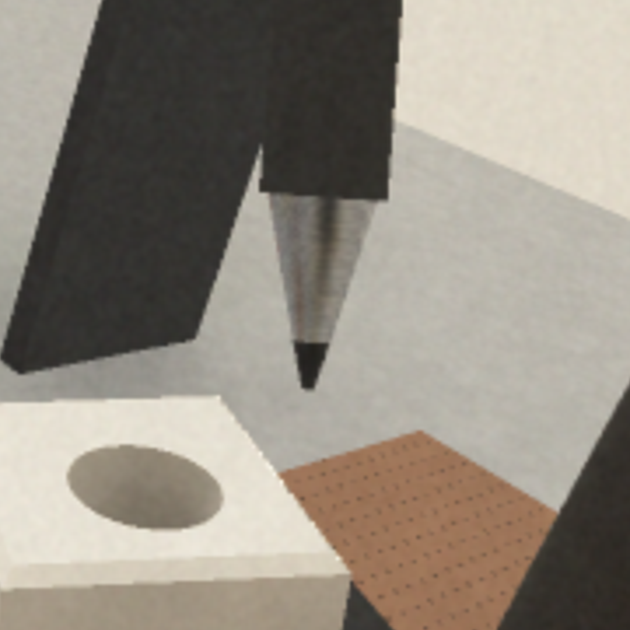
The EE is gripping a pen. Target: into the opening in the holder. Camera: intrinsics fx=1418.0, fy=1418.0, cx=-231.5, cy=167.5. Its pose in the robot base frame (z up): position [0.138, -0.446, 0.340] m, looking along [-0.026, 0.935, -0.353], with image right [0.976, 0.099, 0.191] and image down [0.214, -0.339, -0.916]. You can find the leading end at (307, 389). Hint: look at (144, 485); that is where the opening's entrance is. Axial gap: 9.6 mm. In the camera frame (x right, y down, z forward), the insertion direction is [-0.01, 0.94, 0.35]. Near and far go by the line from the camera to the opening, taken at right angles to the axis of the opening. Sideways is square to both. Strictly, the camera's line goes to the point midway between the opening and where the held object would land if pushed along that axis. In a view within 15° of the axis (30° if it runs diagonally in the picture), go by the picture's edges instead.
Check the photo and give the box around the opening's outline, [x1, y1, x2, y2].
[67, 445, 223, 530]
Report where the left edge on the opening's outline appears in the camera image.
(67, 470)
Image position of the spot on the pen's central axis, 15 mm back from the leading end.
(323, 174)
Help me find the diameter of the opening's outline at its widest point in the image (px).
158
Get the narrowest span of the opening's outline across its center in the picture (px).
81
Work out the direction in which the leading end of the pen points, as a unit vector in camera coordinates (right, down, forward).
[-0.07, 1.00, 0.01]
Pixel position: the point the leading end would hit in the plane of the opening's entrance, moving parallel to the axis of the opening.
(288, 506)
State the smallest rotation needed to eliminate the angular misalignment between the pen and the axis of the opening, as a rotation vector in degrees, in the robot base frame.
[20, -2, 4]
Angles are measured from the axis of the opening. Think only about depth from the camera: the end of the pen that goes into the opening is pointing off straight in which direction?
Toward the camera
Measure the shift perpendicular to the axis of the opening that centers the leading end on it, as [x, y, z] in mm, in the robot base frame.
[-9.8, 1.6, -1.8]
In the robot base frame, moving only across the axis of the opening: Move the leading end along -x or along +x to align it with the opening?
-x
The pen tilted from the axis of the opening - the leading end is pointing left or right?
right
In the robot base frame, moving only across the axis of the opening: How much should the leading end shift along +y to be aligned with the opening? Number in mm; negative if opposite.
1.6
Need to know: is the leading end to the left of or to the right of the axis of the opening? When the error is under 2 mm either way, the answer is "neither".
right
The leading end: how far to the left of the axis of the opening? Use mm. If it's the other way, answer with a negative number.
-10.1
